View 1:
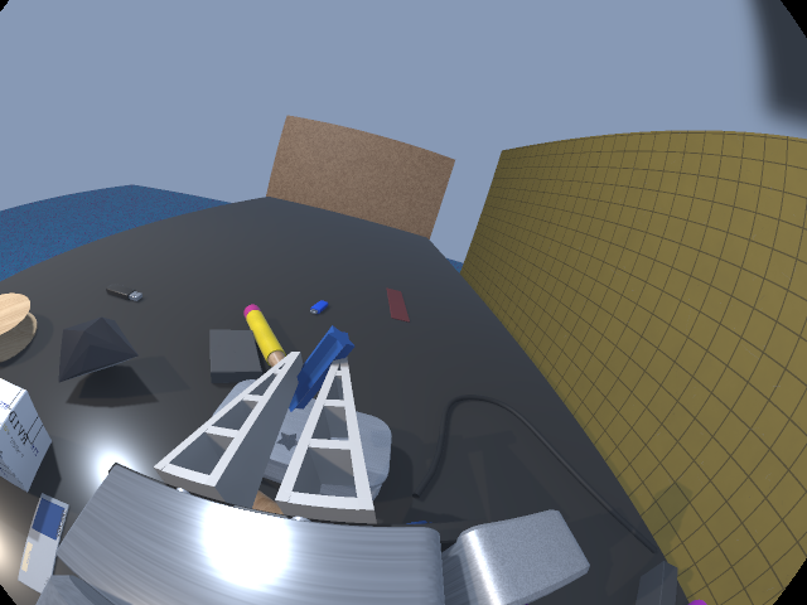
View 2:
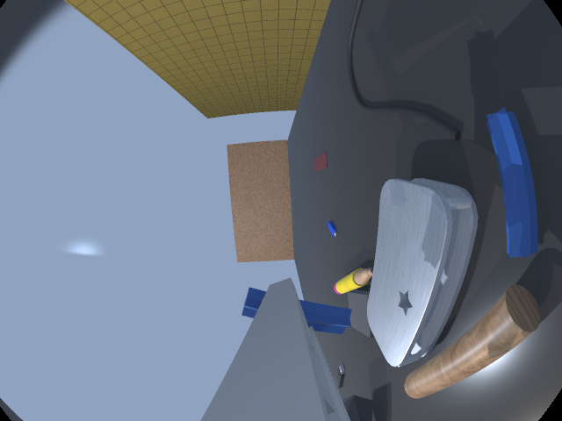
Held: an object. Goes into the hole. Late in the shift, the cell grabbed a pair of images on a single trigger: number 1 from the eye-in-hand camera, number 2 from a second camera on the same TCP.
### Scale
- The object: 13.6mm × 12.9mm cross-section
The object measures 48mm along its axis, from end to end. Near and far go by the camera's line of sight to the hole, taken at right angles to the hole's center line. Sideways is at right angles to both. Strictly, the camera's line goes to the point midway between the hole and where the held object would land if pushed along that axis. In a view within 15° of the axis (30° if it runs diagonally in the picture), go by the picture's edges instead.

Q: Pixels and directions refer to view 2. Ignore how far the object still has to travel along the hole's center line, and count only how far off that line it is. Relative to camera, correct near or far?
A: Far

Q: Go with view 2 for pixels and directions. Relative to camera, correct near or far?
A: Far

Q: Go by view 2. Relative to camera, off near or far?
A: Near

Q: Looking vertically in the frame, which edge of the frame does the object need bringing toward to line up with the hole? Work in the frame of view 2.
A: The top edge

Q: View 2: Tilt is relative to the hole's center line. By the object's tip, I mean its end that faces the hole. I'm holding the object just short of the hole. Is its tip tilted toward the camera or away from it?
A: Away from the camera.

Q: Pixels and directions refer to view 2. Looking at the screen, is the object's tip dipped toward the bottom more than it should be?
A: Yes
